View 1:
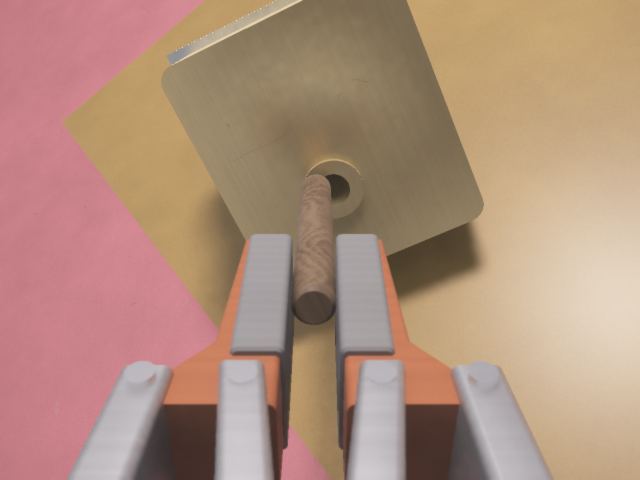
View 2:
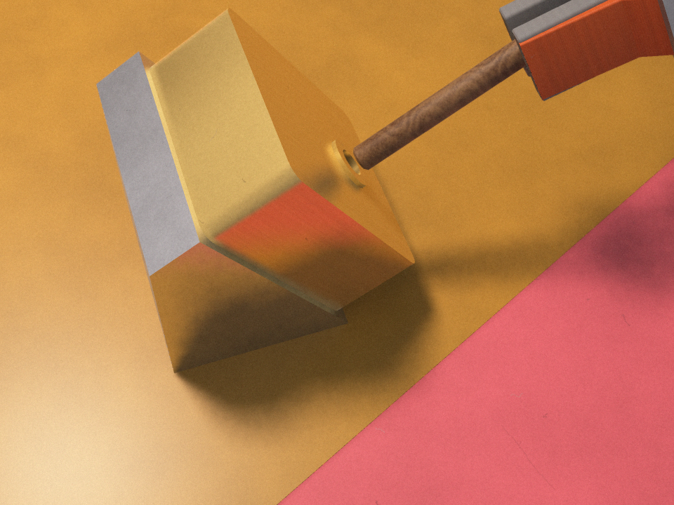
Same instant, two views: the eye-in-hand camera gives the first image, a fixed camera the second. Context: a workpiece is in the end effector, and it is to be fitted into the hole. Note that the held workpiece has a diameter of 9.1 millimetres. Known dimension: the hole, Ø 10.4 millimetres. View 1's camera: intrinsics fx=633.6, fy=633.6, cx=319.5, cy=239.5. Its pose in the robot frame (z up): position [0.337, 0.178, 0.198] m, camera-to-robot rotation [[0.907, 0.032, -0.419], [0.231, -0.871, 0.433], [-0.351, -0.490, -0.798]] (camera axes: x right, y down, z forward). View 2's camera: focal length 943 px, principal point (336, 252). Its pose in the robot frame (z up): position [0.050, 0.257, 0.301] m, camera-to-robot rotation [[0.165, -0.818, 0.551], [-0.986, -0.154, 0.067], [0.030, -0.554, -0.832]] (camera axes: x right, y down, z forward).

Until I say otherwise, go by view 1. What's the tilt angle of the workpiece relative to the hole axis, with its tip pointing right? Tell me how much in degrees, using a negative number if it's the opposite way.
0

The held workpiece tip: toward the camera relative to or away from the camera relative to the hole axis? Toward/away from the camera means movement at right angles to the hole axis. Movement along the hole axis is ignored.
toward

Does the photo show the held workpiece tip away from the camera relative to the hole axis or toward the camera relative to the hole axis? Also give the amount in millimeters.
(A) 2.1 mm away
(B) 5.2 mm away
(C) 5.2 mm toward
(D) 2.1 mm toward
D
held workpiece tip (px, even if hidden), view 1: (316, 187)
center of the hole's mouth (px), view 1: (333, 190)
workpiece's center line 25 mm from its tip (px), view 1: (315, 216)
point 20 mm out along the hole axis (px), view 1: (334, 211)
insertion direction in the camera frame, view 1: [0.00, -0.39, 0.92]
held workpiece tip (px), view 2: (359, 160)
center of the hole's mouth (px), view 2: (351, 162)
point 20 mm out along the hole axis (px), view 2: (399, 130)
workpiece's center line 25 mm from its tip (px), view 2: (420, 119)
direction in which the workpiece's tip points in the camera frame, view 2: [-0.81, 0.52, 0.28]
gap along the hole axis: 3.8 mm
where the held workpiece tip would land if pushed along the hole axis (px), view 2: (350, 166)
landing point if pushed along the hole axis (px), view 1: (316, 183)

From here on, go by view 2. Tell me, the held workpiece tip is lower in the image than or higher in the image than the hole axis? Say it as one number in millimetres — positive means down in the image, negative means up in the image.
+0.9

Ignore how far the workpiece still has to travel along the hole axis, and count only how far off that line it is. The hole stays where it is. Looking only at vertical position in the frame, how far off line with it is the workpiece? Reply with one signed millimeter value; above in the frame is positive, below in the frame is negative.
-0.9 mm
